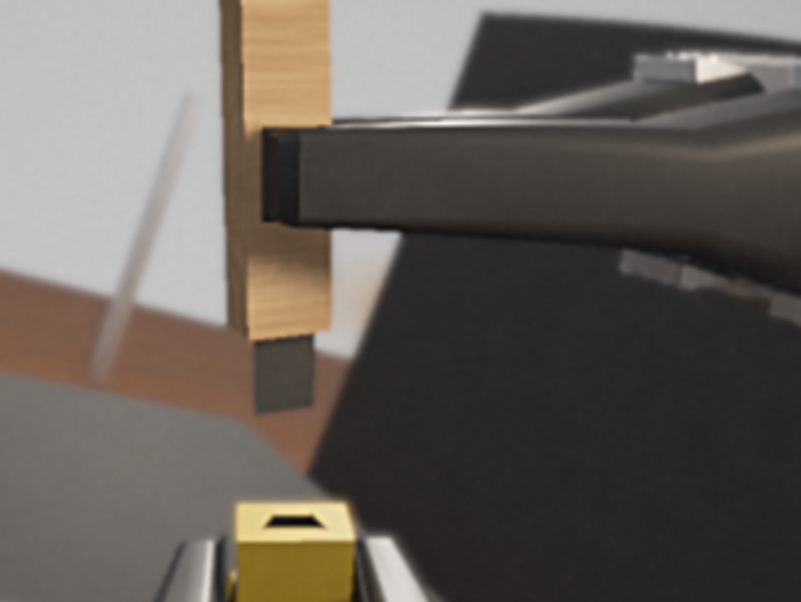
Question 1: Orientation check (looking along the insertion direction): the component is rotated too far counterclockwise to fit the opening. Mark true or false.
True
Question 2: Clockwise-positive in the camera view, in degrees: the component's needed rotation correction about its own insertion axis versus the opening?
19.6°
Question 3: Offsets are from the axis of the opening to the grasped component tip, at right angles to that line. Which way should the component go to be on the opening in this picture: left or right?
right
